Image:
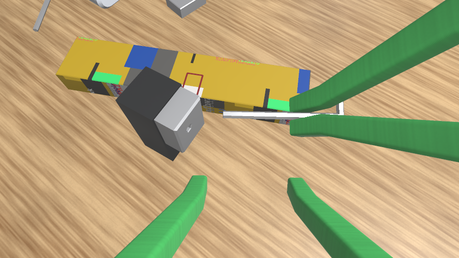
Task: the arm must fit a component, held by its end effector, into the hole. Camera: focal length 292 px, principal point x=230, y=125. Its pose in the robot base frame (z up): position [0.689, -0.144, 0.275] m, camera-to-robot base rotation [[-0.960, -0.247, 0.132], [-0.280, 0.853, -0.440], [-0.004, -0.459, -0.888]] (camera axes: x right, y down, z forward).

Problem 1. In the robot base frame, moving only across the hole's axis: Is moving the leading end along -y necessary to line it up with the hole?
no
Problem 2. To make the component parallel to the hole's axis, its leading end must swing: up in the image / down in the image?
up
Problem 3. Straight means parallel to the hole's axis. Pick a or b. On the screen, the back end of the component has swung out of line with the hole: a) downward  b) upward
b
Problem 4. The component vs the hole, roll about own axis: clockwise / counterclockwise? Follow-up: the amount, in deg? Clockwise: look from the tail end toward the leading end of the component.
Can't tell exactly from this view: probably between 26° clockwise and 35° counterclockwise. A closer look or another angle would help.
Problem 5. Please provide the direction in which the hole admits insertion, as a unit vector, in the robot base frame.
[0.97, -0.24, 0.00]
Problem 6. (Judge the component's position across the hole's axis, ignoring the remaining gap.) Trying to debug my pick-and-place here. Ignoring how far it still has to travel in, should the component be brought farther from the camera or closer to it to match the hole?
Closer
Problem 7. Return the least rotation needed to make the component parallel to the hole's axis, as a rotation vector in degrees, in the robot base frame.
[0, 0, -29]
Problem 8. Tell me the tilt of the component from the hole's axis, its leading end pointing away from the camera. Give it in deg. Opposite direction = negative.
-12
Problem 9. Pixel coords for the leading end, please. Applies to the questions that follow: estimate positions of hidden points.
x=222, y=114
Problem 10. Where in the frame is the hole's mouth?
x=189, y=128
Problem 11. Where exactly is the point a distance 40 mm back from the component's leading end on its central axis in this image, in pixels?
x=294, y=115
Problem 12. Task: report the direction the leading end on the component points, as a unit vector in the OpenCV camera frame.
[-1.00, -0.02, 0.02]
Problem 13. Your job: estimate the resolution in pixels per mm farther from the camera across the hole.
0.6
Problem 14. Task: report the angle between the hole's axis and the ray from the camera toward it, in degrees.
70°
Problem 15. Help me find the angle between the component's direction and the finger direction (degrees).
56°
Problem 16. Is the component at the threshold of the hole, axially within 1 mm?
no
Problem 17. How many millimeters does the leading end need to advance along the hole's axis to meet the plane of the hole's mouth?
12 mm
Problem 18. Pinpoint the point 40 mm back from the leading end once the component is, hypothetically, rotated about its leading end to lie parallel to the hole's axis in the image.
x=287, y=147
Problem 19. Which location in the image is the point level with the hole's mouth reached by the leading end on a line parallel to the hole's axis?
x=205, y=105
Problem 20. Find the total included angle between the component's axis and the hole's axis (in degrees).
29°
